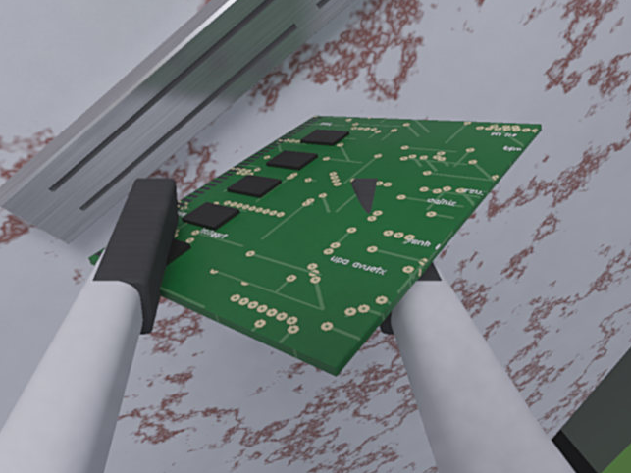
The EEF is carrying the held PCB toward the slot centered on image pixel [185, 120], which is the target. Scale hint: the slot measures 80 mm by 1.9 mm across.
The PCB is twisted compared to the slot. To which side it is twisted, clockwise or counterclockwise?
Clockwise
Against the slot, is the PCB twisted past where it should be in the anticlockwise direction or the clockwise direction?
clockwise
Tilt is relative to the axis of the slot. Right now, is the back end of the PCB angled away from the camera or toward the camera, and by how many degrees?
Toward the camera, 12.9 degrees
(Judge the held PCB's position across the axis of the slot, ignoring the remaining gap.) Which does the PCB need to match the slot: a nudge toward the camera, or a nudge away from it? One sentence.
It needs a nudge toward the camera.
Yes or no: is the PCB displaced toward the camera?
No
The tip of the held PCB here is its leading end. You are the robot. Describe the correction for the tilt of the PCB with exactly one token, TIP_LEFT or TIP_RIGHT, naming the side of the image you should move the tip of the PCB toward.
TIP_RIGHT
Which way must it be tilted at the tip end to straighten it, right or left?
right
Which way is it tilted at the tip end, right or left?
left
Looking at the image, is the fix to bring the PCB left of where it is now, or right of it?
The fix is to bring it left.
